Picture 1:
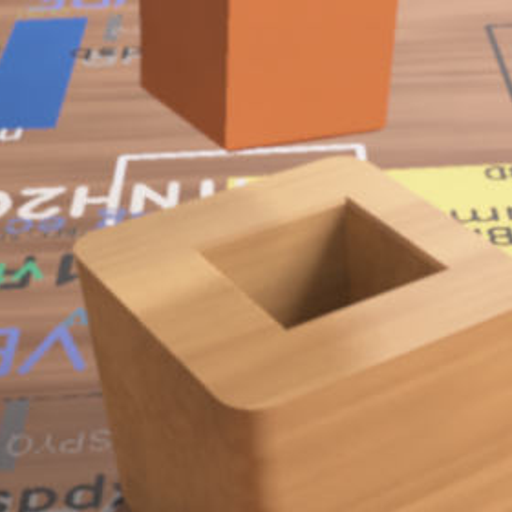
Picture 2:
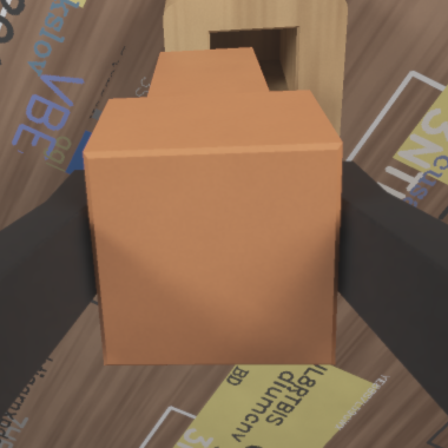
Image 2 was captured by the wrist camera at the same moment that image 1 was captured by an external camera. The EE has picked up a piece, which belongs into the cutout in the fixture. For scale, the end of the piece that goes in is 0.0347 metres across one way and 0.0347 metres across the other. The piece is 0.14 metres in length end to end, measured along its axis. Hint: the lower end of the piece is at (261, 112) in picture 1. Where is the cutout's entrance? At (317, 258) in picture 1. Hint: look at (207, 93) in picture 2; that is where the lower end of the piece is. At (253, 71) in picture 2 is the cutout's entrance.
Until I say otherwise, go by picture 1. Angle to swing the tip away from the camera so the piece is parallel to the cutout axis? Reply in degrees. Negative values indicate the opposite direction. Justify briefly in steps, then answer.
Tip at (261, 112)
10 mm back along its center line: (264, 61)
If it were straight, that would be at (257, 62)
The difference has a component of 1.3 px farther from the camera
At about 2.03 px/mm, that's 1.3 / 2.03 = 0.6 mm
Its rear end leans asin(0.6 / 10) = 3° that way, so its tip points closer to the camera
So: 3
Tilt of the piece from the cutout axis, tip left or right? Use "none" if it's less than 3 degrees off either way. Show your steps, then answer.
Tip at (261, 112)
10 mm back along its center line: (264, 61)
If it were straight, that would be at (257, 62)
The difference has a component of 6.6 px right
At about 5.3 px/mm, that's 6.6 / 5.3 = 1.2 mm
Its rear end leans asin(1.2 / 10) = 7° that way, so its tip points left
So: Left
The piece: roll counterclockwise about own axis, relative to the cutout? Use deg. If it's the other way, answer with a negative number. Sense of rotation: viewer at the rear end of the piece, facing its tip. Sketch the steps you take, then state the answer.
Across its tip, its midline runs from (186, 122) to (332, 103)
Matched to the cutout, that would run from (186, 122) to (332, 103)
So it's rolled about 0°
So: 0
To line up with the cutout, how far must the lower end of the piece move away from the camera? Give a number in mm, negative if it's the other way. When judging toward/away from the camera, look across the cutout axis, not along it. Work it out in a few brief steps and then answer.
Picture 1: tip at (261, 112), cutout at (317, 258)
Picture 2: tip at (207, 93), cutout at (253, 71)
Let g be the gap along the axis, d the offset away from picture 1's camera, and s the offset to the right in picture 1
s ≈ -8.7 mm
In picture 1 it looks 28.5 mm out along the axis: 0.87 g + 0.5 d + 0.01 s = 28.5
In picture 2 it looks 4.4 mm out along the axis: 0.36 g - 0.59 d - 0.72 s = 4.4
Solving: g = 23.0 mm, d = 17.2 mm
So: -17.2
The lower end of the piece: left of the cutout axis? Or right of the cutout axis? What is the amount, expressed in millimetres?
Left, 8.7 mm
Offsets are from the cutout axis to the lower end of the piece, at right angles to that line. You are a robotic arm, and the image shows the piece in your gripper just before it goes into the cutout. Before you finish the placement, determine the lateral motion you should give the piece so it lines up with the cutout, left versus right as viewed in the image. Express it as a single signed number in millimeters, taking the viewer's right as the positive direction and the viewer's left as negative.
+8.7 mm
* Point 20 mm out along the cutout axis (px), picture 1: (311, 164)
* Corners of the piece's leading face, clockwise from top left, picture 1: (148, 93), (290, 77), (376, 131), (228, 153)
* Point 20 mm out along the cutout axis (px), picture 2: (256, 89)
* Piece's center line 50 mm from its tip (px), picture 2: (208, 131)
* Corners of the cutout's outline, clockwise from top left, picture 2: (209, 33), (297, 28), (294, 108), (212, 112)
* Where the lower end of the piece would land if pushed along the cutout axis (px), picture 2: (206, 72)
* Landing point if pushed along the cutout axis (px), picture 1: (271, 218)
